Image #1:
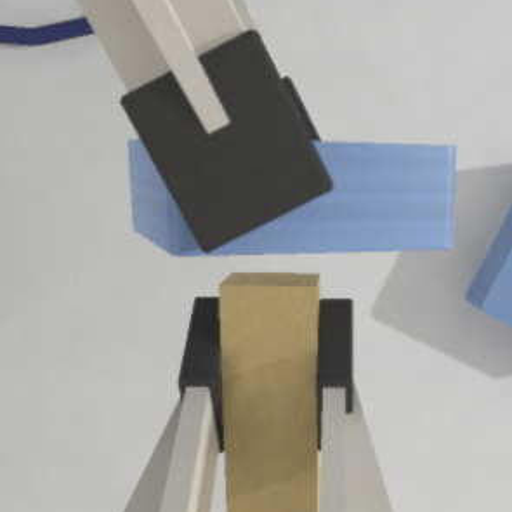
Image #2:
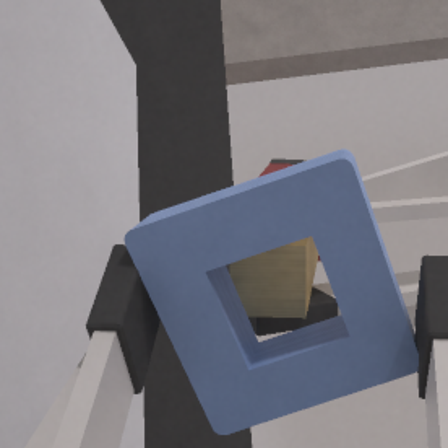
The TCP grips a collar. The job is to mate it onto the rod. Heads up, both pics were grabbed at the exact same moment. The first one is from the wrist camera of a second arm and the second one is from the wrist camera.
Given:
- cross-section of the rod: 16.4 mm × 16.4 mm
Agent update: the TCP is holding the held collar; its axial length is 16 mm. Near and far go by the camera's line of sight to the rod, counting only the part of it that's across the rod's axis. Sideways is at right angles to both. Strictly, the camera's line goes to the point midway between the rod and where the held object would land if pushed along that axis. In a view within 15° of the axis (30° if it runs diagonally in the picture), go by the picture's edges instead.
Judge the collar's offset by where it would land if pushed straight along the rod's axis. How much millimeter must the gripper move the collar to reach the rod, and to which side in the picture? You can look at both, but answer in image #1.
2 mm to the left
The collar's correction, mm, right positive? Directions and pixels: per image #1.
-2 mm
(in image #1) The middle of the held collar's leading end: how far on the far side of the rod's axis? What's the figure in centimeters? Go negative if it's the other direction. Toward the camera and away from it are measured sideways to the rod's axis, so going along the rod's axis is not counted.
-0.5
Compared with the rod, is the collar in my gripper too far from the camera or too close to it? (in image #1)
It's too close to the camera.
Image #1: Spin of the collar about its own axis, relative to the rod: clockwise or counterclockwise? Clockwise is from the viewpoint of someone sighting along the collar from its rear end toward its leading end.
counterclockwise
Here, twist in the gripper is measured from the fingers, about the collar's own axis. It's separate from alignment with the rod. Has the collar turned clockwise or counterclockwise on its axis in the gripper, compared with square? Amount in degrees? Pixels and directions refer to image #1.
counterclockwise, 21°
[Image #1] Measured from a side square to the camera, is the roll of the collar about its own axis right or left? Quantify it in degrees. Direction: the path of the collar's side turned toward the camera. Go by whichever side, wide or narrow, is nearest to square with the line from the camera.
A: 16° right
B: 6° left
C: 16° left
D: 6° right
A
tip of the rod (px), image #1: [272, 278]
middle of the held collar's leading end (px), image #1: [281, 238]
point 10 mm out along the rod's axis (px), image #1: [271, 221]
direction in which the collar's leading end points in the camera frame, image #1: [-0.02, 0.97, 0.25]
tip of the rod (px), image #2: [268, 281]
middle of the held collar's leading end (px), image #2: [286, 282]
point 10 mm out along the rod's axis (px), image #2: [262, 294]
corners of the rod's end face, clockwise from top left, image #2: [228, 243], [305, 246], [305, 318], [231, 316]
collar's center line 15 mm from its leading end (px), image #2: [279, 303]
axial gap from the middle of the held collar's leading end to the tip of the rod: 0.7 cm
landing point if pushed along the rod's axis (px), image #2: [289, 272]
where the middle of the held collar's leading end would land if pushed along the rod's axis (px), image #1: [282, 282]
